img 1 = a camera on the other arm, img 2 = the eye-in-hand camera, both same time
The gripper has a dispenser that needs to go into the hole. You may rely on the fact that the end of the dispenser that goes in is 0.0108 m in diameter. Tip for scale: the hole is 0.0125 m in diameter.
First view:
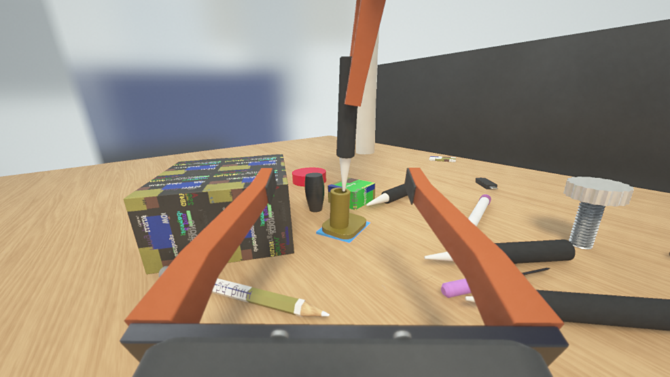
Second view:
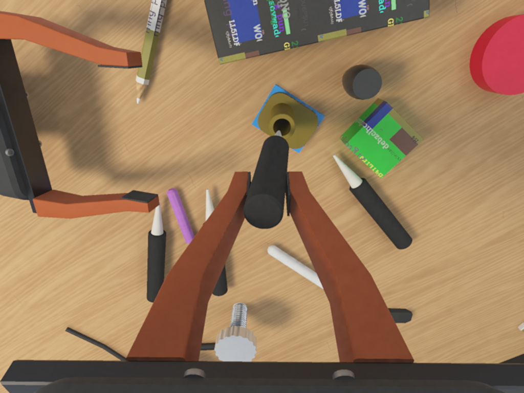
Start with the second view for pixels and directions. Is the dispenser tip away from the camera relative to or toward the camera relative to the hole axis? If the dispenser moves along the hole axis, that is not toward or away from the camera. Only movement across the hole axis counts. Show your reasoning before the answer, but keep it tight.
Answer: The second view: tip at [278, 131], hole at [281, 127]
The first view: tip at [343, 190], hole at [340, 190]
Let g be the gap along the axis, d the offset away from the second view's camera, and s the offset to the right in the second view
s ≈ -2.1 mm
In the second view it looks 3.1 mm out along the axis: 0.27 g + 0.96 d + 0.02 s = 3.1
In the first view it looks 0.3 mm out along the axis: 0.93 g + 0.02 d + 0.37 s = 0.3
Solving: g = 1.1 mm, d = 3.0 mm
Answer: Away
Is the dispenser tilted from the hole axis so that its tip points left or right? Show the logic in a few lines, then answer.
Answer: Tip at [278, 131]
50 mm back along its center line: [273, 157]
If it were straight, that would be at [278, 157]
The difference has a component of 4.4 px left
At about 1.79 px/mm, that's 4.4 / 1.79 = 2.5 mm
Its back end leans asin(2.5 / 50) = 3° that way, so its tip points right
Answer: Right
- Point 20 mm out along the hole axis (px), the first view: [341, 170]
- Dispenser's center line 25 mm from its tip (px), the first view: [345, 165]
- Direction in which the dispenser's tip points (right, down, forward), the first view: [-0.03, 0.91, 0.40]
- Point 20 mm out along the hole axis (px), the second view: [282, 136]
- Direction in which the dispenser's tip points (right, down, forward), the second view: [0.10, -0.46, 0.88]
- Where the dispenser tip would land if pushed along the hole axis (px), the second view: [278, 131]
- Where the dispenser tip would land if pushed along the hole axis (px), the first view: [343, 191]
